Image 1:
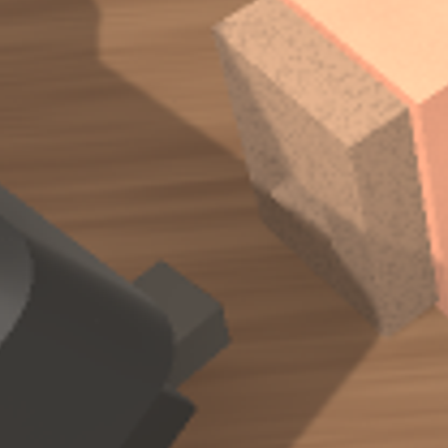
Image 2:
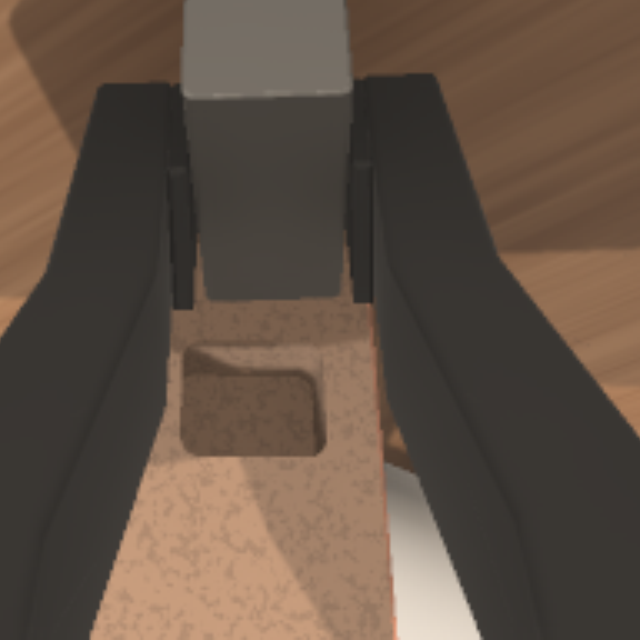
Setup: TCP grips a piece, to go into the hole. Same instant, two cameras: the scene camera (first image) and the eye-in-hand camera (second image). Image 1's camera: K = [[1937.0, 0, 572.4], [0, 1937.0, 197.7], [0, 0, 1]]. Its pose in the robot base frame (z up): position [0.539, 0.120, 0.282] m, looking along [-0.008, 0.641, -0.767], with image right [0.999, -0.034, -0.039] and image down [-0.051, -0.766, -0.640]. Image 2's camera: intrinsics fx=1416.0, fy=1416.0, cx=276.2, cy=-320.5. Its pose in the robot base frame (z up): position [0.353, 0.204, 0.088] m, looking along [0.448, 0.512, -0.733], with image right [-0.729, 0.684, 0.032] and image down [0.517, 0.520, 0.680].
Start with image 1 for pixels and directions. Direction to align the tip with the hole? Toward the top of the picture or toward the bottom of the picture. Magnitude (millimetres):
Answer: up, 5 mm
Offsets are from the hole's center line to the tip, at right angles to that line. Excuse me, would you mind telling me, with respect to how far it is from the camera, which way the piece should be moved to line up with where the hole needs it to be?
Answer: Nearer the camera
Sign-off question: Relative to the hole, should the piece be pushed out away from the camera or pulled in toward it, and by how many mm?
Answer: In toward the camera, 7 mm
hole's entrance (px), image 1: (296, 199)
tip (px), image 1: (196, 301)
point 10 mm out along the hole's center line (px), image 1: (251, 230)
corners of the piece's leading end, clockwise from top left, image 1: (159, 256), (222, 304), (232, 345), (170, 298)
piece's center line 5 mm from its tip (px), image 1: (175, 318)
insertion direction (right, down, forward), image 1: [0.74, -0.54, 0.41]
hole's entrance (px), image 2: (253, 397)
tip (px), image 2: (272, 252)
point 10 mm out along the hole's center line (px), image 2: (261, 367)
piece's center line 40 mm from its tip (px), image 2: (267, 88)
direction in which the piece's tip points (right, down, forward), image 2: [0.01, 0.71, 0.71]
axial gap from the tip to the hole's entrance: 24 mm
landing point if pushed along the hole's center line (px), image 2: (253, 333)
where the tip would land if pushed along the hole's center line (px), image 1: (302, 228)
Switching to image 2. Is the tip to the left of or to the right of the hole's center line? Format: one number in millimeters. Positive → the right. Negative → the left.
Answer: -2
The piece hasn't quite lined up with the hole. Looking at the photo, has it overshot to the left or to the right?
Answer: It has overshot to the left.
